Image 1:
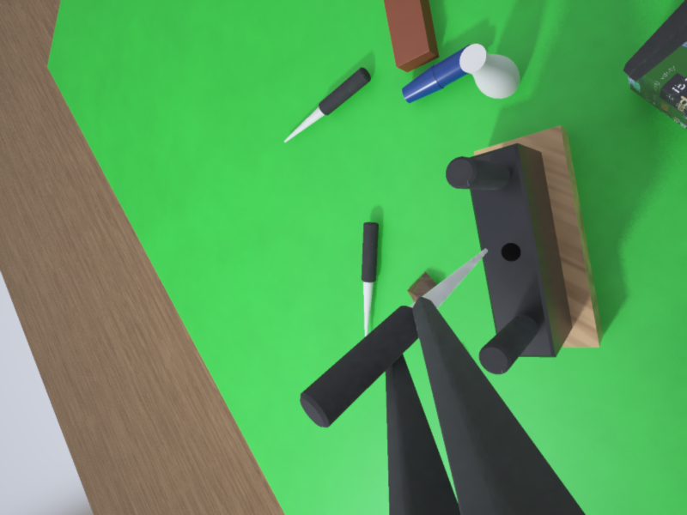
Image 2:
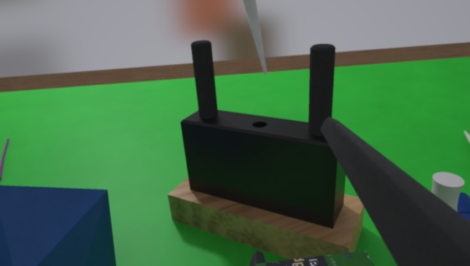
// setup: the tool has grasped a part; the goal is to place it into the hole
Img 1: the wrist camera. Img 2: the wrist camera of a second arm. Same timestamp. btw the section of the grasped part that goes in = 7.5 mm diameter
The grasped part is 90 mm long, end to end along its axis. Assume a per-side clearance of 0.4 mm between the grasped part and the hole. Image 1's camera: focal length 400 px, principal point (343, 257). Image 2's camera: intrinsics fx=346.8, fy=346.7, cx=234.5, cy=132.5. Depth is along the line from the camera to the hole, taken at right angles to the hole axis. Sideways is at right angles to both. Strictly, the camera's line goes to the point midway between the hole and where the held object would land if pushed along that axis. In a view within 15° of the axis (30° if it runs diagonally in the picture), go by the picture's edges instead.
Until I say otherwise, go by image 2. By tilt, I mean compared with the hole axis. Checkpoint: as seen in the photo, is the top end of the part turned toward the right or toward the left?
left
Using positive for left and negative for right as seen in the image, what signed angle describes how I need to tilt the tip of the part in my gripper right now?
11°
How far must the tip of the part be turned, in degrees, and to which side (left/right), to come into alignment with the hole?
11 degrees, left
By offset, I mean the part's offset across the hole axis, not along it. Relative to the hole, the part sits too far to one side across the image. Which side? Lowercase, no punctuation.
right
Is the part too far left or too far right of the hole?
right
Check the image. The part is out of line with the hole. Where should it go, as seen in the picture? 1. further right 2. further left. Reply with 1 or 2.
2
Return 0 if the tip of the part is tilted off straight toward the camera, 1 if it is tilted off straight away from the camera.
0
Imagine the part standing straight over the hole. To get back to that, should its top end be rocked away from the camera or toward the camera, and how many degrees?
Toward the camera, 23 degrees.
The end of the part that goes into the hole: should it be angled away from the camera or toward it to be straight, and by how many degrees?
Away from the camera, 23°
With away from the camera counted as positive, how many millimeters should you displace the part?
0.9 mm
